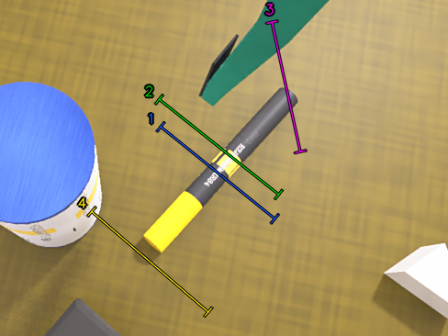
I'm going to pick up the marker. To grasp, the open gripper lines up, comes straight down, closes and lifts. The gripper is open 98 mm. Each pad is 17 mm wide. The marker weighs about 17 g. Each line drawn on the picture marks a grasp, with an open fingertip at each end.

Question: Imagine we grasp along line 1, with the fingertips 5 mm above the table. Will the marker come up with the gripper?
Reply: Yes
